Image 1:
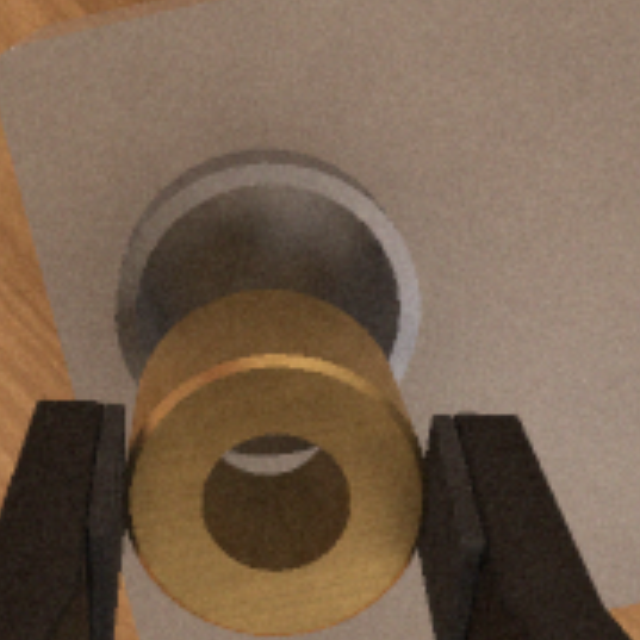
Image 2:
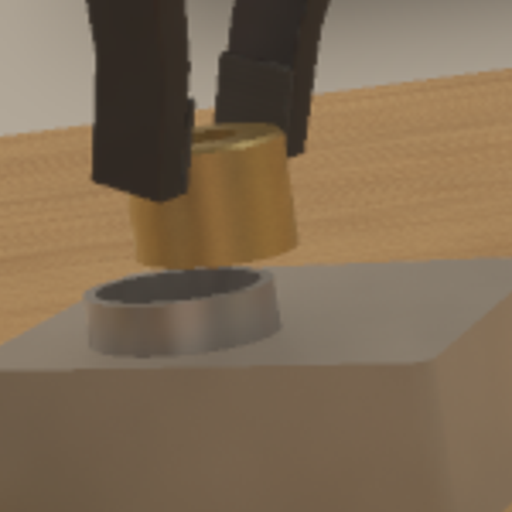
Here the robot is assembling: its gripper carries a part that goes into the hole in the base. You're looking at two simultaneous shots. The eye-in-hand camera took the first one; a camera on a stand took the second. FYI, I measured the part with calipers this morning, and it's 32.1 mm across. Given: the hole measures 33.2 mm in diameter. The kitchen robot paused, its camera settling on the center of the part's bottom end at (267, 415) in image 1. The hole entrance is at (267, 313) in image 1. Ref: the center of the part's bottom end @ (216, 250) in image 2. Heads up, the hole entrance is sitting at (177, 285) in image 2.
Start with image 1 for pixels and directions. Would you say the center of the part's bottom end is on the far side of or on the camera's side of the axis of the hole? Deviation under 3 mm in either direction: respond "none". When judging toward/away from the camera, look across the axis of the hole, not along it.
Far side
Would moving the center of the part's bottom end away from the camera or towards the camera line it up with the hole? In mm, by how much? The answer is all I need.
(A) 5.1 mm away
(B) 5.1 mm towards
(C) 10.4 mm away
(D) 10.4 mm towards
D
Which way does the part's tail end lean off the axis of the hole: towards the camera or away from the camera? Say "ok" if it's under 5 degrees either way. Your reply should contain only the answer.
ok
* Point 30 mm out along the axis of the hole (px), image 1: (285, 402)
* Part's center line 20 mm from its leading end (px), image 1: (274, 490)
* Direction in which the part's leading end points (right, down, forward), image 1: [0.01, -0.24, 0.97]
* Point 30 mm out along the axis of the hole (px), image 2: (156, 138)
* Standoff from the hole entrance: 7.2 mm
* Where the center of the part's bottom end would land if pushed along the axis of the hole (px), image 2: (221, 286)
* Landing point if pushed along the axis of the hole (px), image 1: (263, 393)
